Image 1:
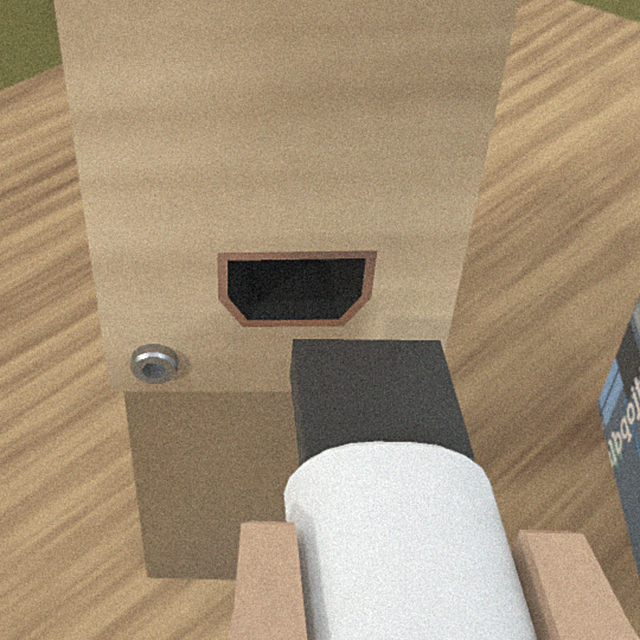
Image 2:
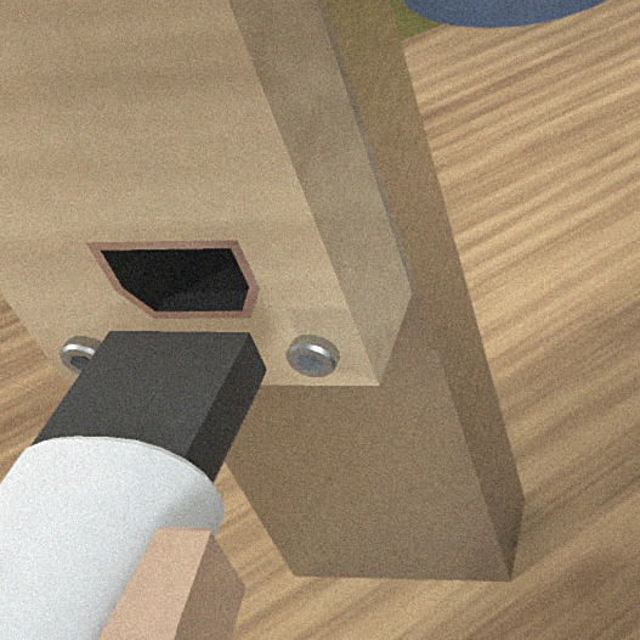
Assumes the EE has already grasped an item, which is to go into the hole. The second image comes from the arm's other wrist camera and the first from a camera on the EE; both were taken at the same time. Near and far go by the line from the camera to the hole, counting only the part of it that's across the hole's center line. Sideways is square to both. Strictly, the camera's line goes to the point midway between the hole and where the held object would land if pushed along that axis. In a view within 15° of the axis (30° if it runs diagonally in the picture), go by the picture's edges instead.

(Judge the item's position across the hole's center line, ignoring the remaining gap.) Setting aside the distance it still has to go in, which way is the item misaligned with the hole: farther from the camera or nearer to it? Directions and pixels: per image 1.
Farther
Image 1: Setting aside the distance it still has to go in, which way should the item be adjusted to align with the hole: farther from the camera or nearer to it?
Nearer
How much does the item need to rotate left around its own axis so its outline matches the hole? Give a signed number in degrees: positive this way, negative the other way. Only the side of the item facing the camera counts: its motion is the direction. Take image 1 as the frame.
+1.5
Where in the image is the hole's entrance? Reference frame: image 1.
(294, 290)
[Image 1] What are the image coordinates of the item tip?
(360, 367)
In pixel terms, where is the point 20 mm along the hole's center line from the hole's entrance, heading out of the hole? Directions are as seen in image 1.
(315, 461)
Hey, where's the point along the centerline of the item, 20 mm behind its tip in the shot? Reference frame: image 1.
(400, 575)
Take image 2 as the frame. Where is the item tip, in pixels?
(196, 360)
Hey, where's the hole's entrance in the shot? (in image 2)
(182, 281)
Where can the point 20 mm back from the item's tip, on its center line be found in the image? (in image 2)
(75, 573)
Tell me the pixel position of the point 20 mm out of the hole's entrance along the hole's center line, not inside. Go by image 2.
(69, 456)
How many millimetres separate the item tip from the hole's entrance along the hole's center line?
9 mm
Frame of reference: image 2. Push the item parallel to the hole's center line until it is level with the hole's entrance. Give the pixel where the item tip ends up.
(237, 289)
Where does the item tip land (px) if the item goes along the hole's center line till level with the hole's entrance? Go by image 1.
(347, 298)
